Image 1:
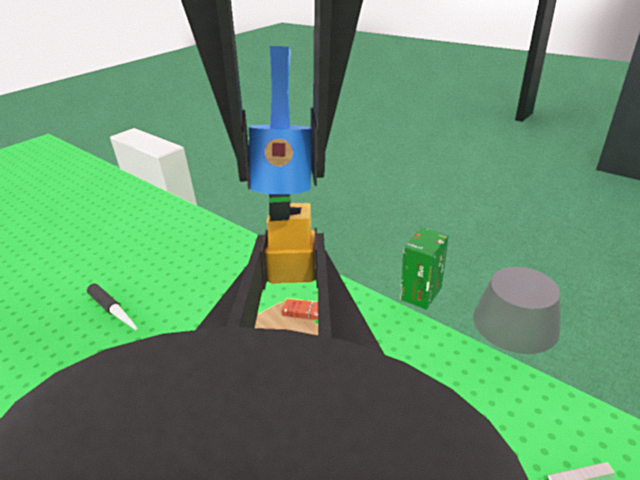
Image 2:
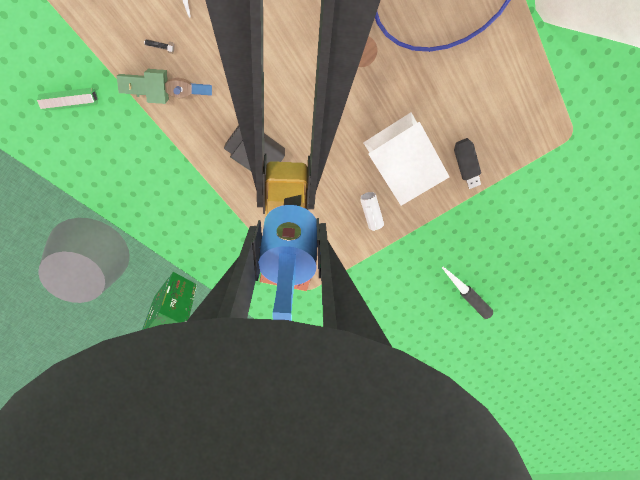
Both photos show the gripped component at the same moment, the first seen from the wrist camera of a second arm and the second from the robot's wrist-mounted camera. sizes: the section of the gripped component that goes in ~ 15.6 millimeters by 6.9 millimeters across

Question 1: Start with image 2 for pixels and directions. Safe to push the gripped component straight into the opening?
Not yet. Swing the gripped component's tail end 3 degrees right, pivoting on its tip. Shift the gripped component 3.0 mm left and 9.5 mm away from the camera. Then guide it straight in.
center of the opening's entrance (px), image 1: [289, 210]
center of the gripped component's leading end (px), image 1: [280, 216]
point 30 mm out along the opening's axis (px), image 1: [285, 129]
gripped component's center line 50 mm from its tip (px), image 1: [280, 67]
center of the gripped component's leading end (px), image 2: [292, 207]
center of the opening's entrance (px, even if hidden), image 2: [285, 222]
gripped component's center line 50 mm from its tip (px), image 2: [283, 310]
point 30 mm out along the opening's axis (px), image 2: [283, 278]
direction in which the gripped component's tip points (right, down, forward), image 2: [0.03, -0.75, 0.66]
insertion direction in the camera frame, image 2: [-0.03, -0.75, 0.66]
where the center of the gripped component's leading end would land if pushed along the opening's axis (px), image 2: [292, 206]
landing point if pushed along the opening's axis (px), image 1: [280, 217]
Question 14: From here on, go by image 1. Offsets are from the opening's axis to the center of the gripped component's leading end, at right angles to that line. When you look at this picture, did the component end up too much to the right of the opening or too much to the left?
left
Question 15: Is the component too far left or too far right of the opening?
left
